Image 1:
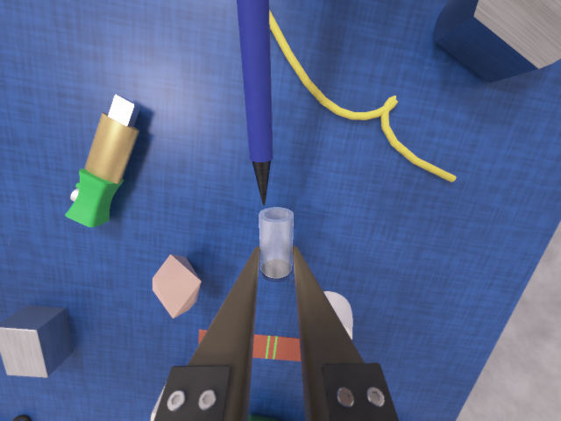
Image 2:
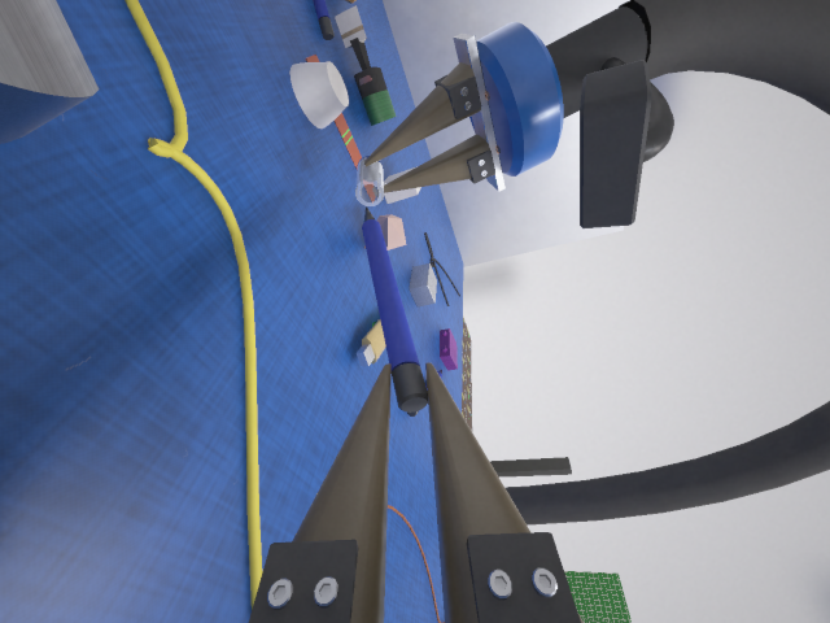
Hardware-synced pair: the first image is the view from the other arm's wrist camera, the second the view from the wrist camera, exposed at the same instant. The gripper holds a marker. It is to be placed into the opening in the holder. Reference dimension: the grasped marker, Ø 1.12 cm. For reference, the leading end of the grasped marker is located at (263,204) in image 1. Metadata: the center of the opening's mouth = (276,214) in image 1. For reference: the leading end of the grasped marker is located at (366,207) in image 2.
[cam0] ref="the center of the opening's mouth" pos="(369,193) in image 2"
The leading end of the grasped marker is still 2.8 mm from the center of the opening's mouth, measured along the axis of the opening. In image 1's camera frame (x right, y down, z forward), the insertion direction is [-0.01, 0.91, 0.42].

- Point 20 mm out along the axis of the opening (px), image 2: (369,209)
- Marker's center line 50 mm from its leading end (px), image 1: (258,104)
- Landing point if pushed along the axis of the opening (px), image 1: (264,209)

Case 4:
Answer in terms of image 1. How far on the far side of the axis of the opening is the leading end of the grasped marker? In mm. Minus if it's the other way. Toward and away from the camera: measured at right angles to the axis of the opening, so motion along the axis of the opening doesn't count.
5.9

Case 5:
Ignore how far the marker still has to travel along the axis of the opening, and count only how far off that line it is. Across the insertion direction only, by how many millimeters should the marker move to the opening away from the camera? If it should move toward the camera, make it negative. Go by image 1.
-5.9 mm
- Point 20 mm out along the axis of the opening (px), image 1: (276,177)
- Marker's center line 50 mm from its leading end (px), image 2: (376,249)
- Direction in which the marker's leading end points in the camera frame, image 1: [0.01, 0.84, 0.54]

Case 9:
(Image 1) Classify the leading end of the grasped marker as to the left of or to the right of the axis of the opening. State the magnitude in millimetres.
Left, 6.5 mm

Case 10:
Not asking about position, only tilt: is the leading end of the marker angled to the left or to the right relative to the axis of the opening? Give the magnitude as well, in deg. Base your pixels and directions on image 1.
Right, 1.0 deg

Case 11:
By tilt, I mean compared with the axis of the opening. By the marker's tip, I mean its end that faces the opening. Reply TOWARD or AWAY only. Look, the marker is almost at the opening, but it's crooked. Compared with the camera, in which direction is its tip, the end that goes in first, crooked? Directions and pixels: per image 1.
AWAY

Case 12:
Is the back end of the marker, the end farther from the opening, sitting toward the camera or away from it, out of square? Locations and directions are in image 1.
Toward the camera
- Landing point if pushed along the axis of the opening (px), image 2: (366,205)
